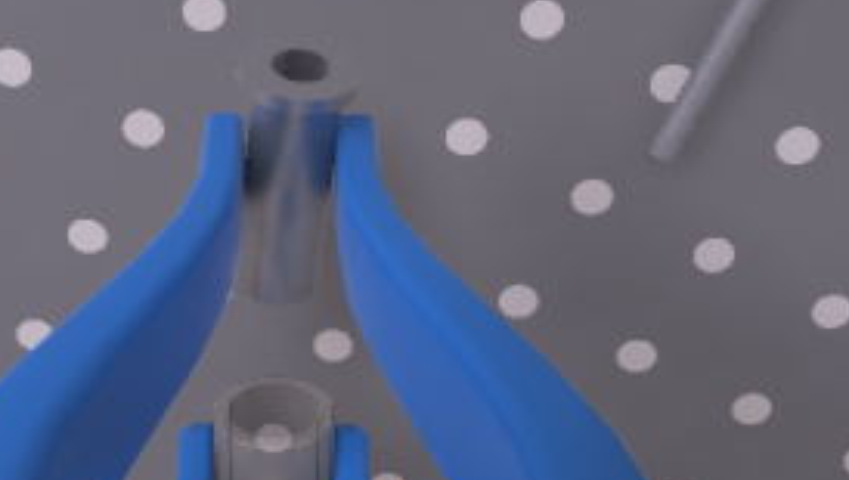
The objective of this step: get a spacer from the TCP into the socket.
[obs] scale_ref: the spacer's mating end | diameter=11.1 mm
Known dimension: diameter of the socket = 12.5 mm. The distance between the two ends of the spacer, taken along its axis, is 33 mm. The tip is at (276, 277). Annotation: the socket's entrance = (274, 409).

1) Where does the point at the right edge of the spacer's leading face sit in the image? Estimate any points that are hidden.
(317, 280)
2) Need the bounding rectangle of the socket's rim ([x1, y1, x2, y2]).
[228, 383, 319, 438]
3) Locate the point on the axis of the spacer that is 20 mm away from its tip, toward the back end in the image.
(290, 155)
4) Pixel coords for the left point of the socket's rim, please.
(228, 409)
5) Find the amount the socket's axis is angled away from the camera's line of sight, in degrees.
54°
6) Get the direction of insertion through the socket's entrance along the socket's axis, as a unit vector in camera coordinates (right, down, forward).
[-0.01, 0.92, 0.40]
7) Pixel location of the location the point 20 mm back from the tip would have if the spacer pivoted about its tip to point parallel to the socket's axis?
(277, 140)
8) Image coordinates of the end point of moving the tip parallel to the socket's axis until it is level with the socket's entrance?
(275, 401)
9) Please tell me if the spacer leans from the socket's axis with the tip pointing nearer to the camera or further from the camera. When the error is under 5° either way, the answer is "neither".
Further
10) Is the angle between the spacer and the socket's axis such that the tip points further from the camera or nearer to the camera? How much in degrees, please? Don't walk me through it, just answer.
Further, 10°
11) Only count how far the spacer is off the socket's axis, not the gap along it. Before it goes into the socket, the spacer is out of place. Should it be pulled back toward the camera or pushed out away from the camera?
Pulled back
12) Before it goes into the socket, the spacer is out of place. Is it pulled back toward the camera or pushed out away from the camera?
Pushed out
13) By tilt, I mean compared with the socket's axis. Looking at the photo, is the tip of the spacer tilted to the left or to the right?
To the left.
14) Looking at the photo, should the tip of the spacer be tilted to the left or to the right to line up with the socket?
To the right.
